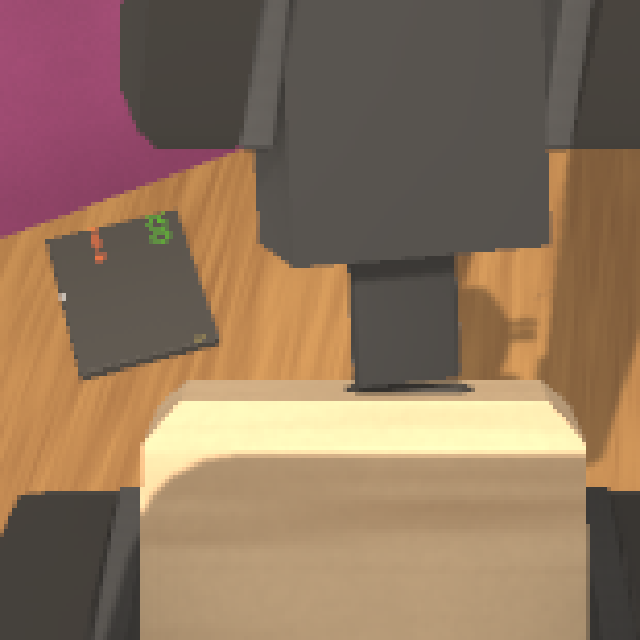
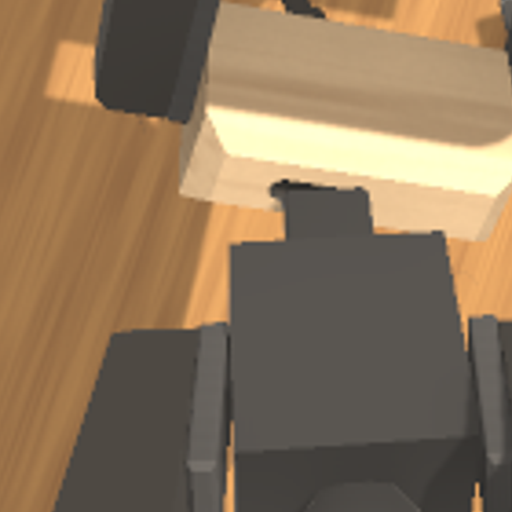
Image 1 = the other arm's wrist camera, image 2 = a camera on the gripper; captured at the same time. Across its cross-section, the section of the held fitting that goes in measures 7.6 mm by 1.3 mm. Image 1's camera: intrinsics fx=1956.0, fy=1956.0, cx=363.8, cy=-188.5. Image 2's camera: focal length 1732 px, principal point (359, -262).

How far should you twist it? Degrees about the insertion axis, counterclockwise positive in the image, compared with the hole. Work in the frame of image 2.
-14

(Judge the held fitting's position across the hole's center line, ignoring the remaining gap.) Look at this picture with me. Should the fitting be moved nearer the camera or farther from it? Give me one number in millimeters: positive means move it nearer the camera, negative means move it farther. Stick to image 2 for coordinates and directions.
-1.2 mm

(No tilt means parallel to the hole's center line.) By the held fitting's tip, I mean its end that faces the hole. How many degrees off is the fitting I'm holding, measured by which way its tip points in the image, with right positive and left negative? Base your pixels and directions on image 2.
-2°

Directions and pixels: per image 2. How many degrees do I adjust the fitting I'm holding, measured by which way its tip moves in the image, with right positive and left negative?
2°
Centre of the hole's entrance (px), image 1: (409, 388)
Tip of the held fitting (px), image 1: (407, 380)
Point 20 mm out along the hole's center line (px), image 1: (409, 92)
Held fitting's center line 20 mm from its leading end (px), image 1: (394, 81)
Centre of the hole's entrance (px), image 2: (319, 195)
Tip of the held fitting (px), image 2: (325, 193)
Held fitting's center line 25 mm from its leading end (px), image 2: (353, 460)
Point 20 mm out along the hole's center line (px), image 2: (329, 398)
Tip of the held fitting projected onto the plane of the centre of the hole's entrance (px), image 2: (324, 186)
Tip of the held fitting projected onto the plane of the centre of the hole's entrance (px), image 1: (407, 393)
